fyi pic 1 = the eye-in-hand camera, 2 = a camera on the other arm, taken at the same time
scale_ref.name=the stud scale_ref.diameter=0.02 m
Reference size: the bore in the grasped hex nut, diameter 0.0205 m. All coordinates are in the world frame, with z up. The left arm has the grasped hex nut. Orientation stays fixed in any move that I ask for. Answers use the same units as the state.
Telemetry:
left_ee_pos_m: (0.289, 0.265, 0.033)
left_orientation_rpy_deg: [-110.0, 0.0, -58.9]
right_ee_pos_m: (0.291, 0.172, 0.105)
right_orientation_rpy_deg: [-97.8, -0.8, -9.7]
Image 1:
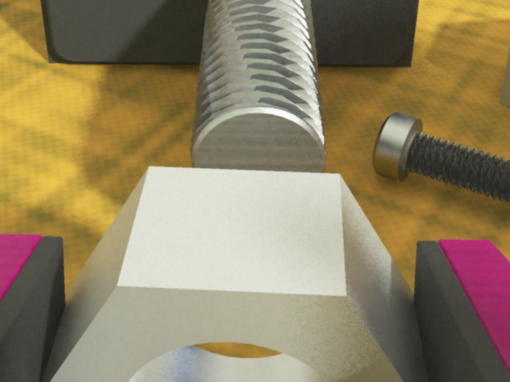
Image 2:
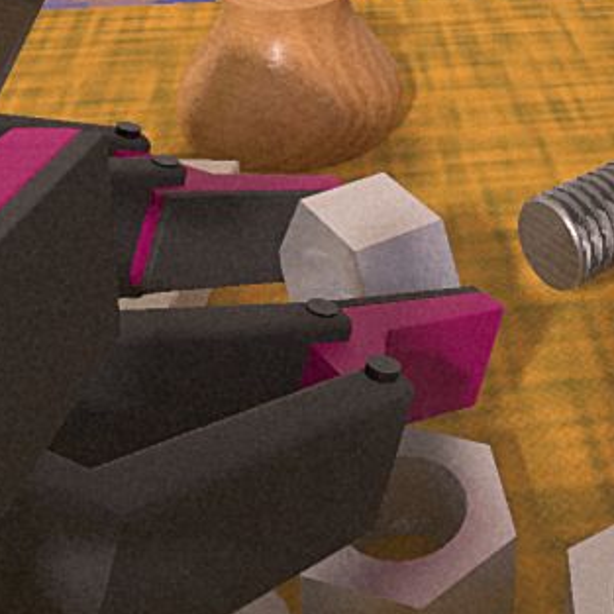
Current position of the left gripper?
(0.289, 0.265, 0.033)
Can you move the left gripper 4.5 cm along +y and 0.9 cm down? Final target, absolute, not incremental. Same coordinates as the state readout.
(0.289, 0.310, 0.024)
